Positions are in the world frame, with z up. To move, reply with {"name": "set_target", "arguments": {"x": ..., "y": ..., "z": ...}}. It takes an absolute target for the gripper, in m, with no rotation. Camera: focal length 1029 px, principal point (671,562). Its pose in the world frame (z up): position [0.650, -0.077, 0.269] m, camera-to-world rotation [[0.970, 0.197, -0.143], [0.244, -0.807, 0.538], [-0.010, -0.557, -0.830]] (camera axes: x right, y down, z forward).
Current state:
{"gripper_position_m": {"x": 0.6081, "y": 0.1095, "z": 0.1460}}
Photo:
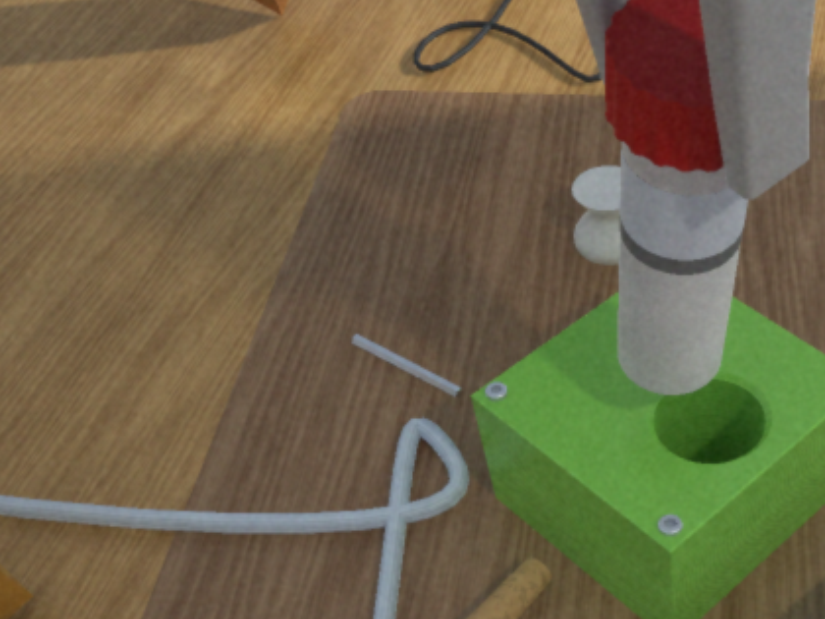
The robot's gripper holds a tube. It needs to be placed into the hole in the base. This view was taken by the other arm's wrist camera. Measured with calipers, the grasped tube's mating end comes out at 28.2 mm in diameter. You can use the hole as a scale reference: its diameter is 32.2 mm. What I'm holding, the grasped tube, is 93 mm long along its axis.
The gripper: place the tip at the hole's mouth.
{"name": "set_target", "arguments": {"x": 0.6197, "y": 0.1090, "z": 0.1250}}
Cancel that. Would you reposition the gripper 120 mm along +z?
{"name": "set_target", "arguments": {"x": 0.6081, "y": 0.1095, "z": 0.2660}}
